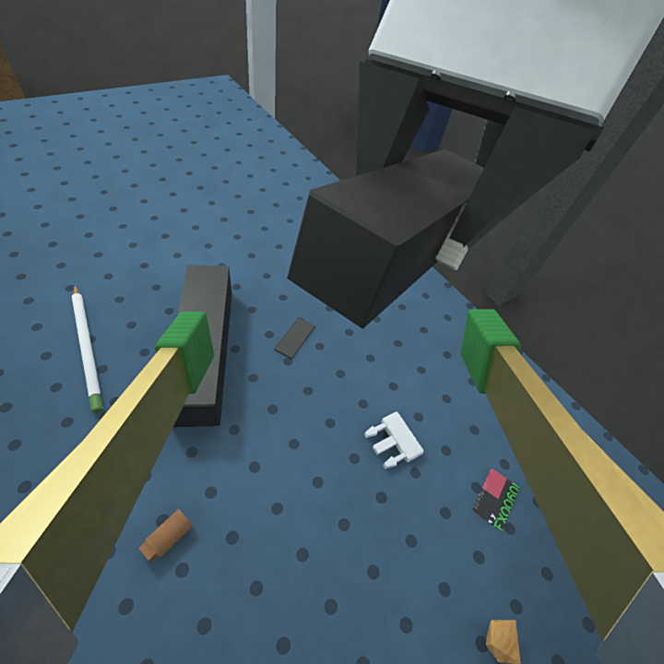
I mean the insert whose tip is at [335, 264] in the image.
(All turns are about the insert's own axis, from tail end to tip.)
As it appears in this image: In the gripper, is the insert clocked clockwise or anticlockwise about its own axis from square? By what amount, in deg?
6 degrees clockwise
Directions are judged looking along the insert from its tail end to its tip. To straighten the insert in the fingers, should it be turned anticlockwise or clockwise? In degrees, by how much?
6 degrees clockwise
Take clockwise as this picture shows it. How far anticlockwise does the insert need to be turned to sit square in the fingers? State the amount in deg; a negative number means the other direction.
+6
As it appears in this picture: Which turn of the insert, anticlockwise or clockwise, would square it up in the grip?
Anticlockwise
